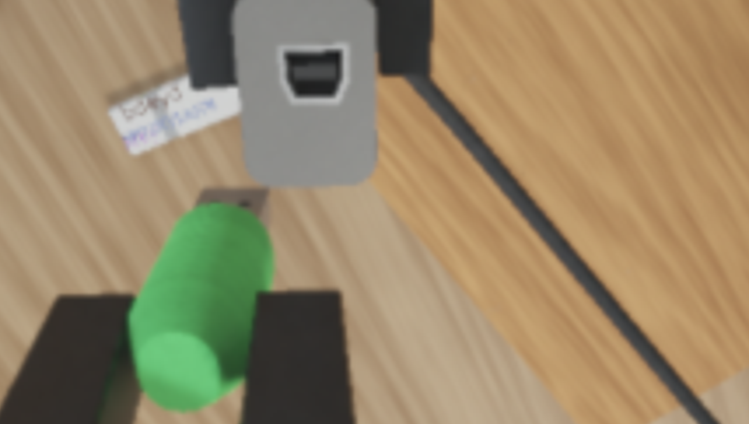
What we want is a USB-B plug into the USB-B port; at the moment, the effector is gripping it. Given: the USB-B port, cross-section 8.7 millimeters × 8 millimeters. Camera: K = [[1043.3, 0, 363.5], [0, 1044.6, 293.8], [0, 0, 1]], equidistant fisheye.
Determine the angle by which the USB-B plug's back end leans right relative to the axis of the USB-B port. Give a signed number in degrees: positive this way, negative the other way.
-4
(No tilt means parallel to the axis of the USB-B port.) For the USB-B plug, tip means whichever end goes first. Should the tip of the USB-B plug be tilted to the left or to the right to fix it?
The tip should be tilted to the left.
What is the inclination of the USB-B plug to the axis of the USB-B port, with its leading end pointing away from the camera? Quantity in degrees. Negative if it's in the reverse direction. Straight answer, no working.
11
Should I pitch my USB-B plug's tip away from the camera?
No.
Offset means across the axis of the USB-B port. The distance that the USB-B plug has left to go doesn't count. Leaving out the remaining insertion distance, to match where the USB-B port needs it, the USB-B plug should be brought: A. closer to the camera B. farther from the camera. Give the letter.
A
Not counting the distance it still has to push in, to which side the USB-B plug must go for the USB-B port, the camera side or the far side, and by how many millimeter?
To the camera side, 1.9 mm.
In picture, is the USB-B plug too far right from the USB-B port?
No
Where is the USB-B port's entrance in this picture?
(314, 74)
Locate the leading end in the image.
(238, 215)
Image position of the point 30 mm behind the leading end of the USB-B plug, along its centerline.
(192, 335)
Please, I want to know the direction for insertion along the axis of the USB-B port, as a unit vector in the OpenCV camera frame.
[-0.01, -0.61, 0.79]
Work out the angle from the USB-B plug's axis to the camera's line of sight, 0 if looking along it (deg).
24 deg
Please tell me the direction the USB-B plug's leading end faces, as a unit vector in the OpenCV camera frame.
[0.04, -0.44, 0.90]
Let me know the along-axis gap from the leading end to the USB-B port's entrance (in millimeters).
37.5 mm
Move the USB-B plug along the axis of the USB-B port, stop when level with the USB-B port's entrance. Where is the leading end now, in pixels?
(261, 79)
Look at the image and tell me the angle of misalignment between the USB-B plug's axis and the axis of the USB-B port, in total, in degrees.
11 deg
